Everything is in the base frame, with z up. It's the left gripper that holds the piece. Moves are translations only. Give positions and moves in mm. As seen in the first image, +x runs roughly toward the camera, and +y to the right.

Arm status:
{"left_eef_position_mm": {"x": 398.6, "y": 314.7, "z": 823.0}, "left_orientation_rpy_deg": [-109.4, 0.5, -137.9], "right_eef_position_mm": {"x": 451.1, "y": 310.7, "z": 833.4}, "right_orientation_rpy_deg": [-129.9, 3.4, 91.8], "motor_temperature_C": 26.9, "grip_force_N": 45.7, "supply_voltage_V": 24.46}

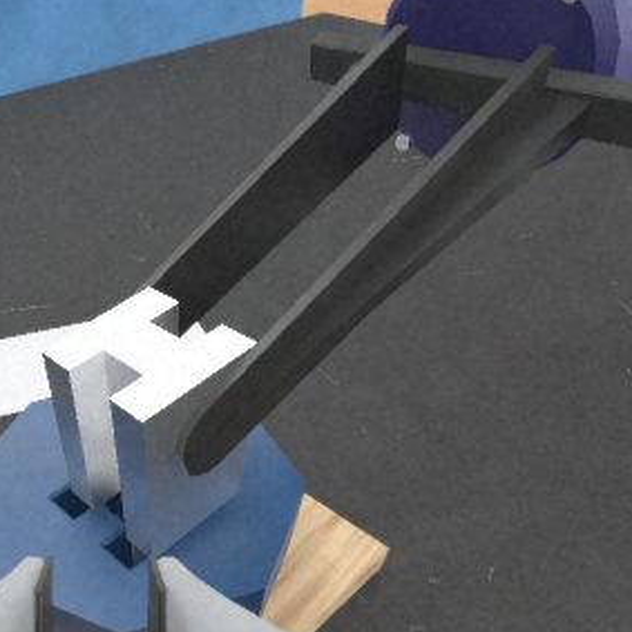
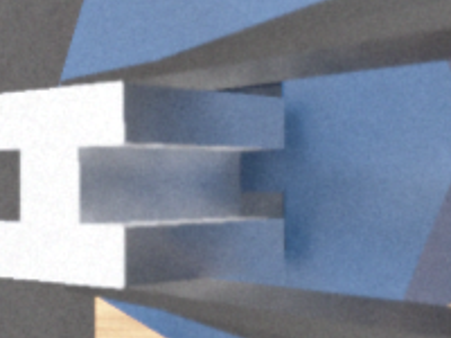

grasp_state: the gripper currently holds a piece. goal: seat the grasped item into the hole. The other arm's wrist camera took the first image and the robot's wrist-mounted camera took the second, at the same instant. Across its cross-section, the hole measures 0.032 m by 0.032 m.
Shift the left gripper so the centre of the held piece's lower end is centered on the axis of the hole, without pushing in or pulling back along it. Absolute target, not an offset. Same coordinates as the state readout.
{"x": 397.8, "y": 309.0, "z": 823.0}
